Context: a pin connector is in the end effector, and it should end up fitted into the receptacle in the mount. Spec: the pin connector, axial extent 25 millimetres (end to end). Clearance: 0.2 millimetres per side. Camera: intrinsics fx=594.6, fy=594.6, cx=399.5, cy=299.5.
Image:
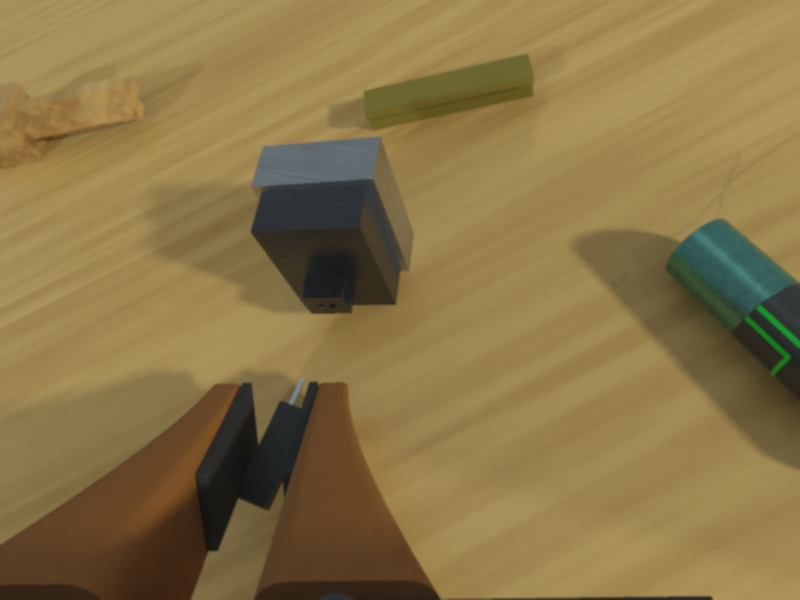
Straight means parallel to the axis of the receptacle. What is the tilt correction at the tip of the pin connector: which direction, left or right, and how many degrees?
Left, 14°
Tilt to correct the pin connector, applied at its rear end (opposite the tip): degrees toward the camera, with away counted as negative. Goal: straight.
7°
